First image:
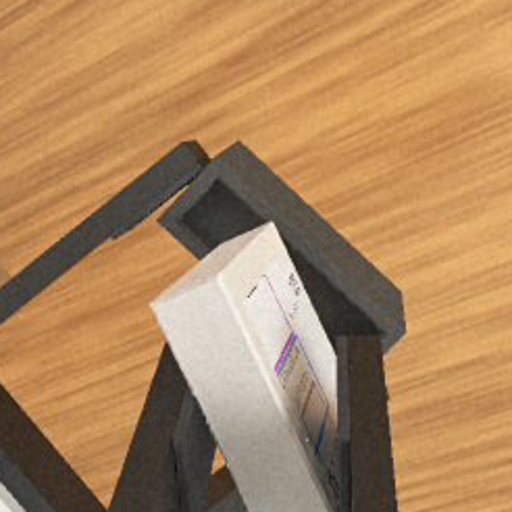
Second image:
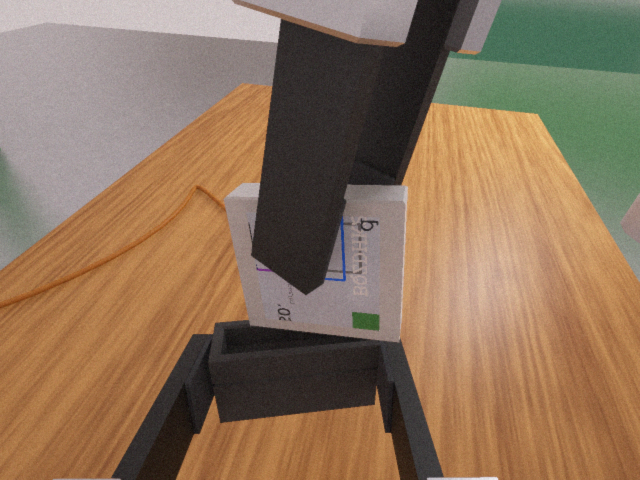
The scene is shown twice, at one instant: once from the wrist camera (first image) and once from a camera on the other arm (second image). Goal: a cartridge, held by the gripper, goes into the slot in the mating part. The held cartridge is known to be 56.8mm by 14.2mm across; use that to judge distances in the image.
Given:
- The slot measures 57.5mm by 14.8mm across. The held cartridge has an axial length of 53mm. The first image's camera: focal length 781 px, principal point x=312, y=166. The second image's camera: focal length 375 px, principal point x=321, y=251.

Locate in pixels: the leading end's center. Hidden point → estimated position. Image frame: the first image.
x=296, y=337
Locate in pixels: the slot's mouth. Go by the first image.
x=280, y=277
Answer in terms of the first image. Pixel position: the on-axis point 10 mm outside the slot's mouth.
x=275, y=289
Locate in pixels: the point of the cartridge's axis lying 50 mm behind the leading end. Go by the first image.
x=256, y=425
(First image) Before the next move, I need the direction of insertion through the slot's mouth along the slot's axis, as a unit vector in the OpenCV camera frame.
[0.08, -0.15, 0.99]
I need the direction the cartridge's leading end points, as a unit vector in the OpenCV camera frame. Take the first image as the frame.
[0.13, -0.10, 0.99]
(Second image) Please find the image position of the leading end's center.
x=325, y=322
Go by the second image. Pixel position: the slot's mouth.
x=294, y=333
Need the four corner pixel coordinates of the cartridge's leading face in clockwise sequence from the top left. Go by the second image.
x=264, y=305, x=399, y=319, x=397, y=342, x=252, y=325
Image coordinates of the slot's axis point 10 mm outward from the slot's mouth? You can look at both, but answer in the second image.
x=293, y=313
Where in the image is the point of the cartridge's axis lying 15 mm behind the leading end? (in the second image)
x=323, y=290
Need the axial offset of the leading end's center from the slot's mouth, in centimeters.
0.89 cm
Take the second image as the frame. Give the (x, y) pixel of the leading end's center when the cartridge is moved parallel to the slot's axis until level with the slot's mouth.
x=325, y=340
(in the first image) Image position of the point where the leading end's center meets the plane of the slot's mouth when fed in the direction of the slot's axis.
x=299, y=324
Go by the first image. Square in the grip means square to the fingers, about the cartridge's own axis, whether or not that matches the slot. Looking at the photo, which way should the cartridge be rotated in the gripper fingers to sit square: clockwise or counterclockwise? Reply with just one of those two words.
clockwise
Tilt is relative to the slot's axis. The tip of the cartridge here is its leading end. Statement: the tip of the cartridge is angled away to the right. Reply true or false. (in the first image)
true
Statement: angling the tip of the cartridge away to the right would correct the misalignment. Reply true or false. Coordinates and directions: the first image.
false
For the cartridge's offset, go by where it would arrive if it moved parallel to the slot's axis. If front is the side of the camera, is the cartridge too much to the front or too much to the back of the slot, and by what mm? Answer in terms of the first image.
Too much to the back, 10.3 mm.
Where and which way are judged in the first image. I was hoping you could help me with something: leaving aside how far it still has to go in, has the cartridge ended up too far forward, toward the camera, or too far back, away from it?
back
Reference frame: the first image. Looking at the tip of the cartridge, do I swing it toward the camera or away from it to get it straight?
Toward
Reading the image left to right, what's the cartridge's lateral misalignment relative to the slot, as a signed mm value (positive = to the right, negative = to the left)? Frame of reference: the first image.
+8.4 mm
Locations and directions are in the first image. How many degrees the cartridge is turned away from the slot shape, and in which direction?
22° clockwise
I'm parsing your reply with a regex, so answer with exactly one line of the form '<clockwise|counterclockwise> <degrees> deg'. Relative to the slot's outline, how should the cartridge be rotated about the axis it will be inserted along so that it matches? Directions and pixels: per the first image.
counterclockwise 22 deg
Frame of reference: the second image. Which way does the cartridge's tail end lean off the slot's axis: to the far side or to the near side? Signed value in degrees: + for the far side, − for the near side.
0
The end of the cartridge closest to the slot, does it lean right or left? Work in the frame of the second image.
It leans right.
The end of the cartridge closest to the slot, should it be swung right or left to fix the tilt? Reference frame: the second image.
It should be swung left.
